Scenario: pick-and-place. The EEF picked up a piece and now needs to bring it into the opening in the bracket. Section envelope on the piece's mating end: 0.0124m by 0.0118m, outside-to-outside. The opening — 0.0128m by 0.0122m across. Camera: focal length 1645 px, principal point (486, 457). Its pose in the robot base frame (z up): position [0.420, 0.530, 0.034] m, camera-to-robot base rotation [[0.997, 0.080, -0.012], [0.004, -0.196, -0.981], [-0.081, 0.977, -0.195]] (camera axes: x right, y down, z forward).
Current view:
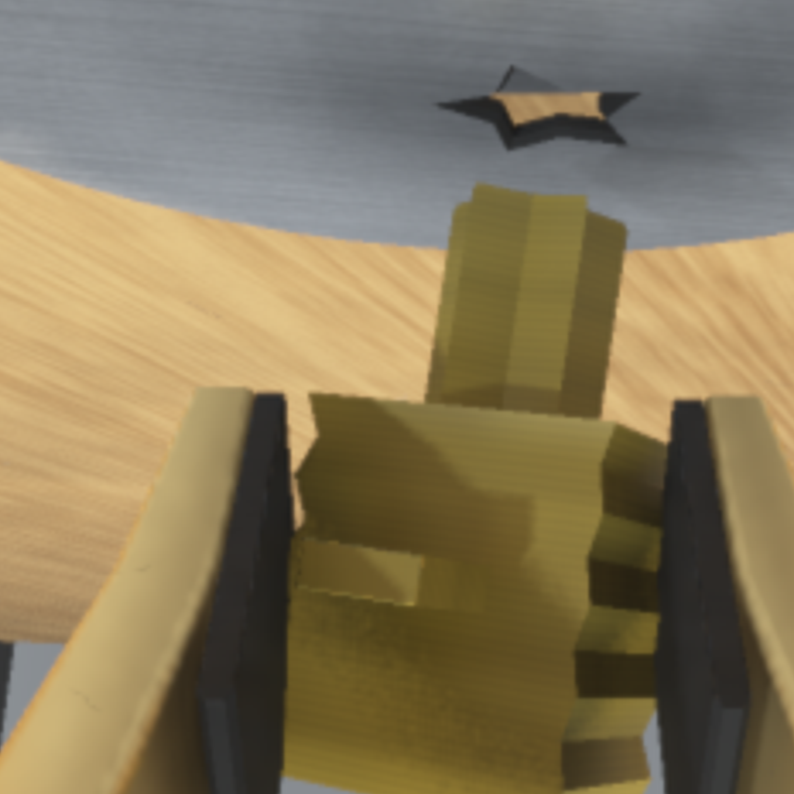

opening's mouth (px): (544, 113)
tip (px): (538, 206)
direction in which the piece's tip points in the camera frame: [0.15, -0.99, 0.07]
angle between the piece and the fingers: 48°
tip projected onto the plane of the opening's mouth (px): (546, 100)
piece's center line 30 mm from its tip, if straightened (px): (503, 644)
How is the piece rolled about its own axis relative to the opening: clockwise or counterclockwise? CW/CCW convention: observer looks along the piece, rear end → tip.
counterclockwise
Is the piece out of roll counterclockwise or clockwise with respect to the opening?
counterclockwise
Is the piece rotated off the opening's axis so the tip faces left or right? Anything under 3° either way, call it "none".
right
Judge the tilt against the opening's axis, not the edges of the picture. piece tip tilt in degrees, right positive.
4
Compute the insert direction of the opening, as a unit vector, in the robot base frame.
[0.00, 0.00, -1.00]
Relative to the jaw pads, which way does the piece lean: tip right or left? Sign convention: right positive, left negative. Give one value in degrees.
7
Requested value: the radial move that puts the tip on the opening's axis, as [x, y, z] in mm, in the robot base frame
[-0.1, -2.3, 0.0]
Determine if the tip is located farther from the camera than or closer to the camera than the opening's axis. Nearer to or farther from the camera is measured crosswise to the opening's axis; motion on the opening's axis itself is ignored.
closer
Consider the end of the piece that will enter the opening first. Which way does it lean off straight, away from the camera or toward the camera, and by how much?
Toward the camera, 7°
